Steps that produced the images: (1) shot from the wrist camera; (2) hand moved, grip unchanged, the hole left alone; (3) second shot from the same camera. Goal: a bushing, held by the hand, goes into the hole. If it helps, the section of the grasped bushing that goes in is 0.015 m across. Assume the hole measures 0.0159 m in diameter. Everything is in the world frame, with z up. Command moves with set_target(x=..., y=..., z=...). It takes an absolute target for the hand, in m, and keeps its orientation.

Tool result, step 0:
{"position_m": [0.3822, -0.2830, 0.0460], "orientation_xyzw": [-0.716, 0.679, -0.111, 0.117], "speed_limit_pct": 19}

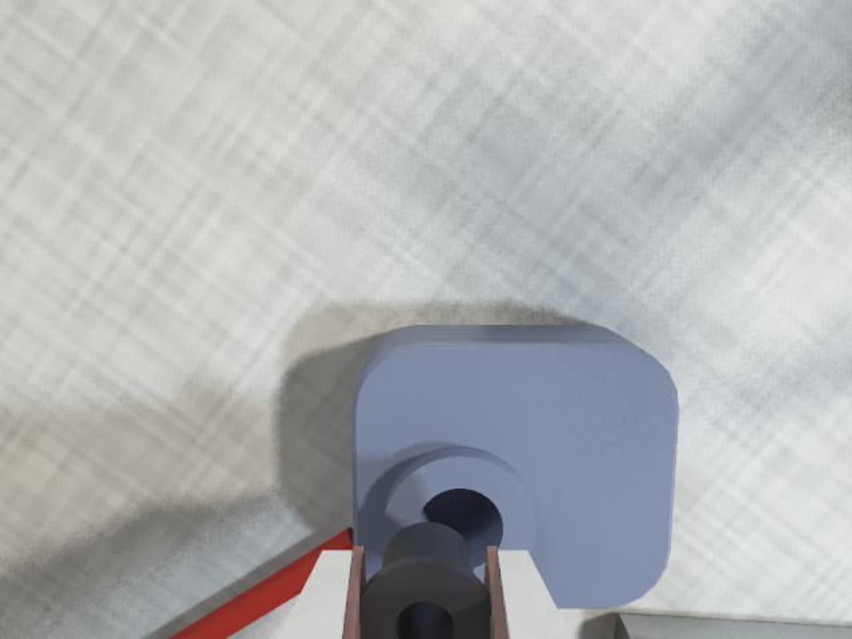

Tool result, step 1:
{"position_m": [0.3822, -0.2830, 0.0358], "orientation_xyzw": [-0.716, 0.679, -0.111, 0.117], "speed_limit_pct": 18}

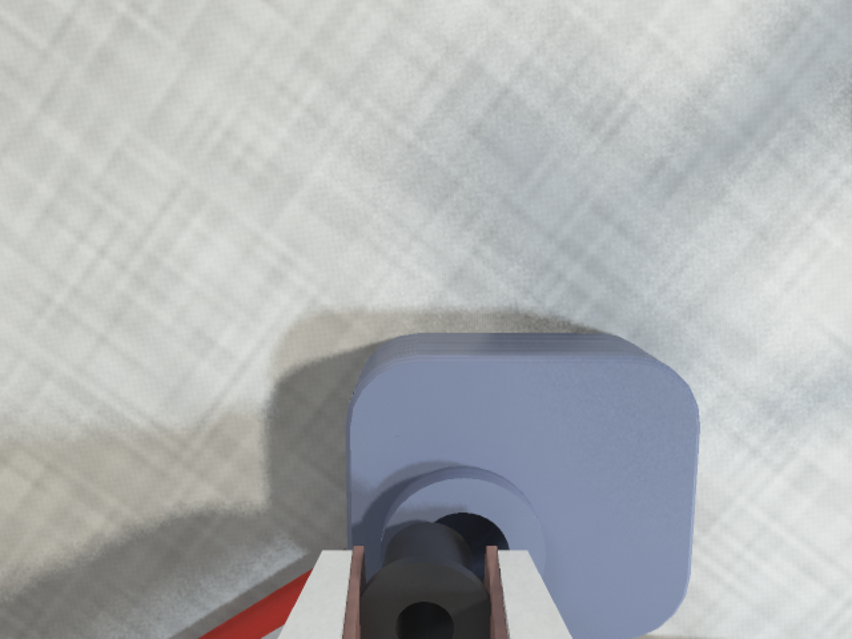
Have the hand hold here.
set_target(x=0.3822, y=-0.2830, z=0.0358)
